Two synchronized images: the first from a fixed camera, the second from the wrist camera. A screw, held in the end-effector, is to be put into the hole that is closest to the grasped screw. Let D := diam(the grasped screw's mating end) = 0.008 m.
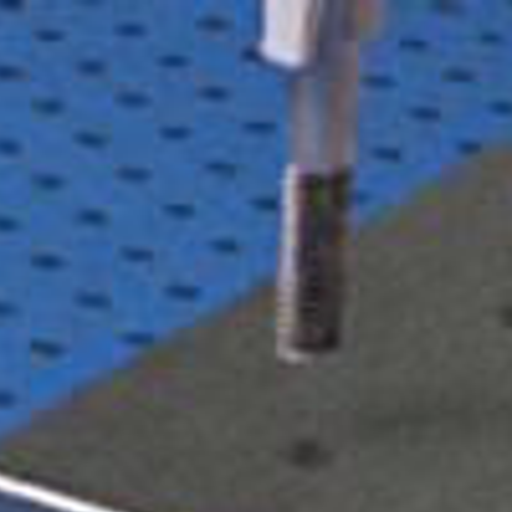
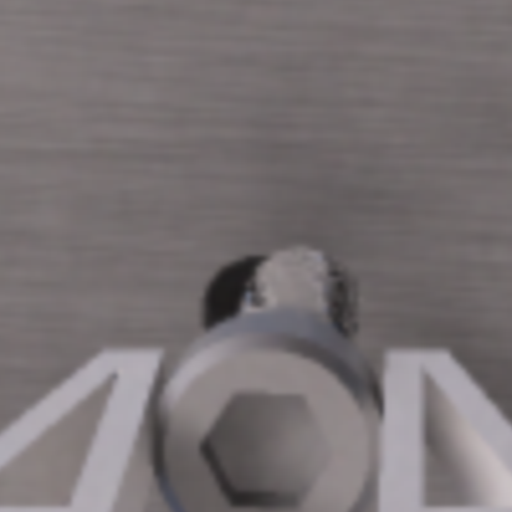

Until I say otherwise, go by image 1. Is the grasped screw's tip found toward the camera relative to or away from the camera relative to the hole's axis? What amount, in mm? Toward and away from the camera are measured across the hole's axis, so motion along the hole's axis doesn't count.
Away, 4.6 mm
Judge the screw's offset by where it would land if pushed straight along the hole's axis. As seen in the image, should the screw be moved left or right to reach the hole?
Right
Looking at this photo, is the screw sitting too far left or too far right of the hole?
It's sitting too far left.
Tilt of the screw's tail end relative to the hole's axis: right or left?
Left
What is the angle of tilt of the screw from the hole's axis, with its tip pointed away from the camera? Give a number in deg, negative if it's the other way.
-1
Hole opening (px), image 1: (309, 454)
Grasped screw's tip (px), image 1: (306, 350)
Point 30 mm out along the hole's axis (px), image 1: (342, 208)
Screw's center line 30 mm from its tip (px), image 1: (323, 98)
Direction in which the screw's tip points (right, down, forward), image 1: [-0.05, 0.88, 0.48]
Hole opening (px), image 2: (260, 313)
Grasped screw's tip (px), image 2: (303, 302)
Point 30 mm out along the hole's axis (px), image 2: (232, 427)
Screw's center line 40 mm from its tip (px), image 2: (272, 427)
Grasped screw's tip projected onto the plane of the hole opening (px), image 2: (309, 267)
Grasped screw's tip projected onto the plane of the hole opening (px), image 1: (295, 436)
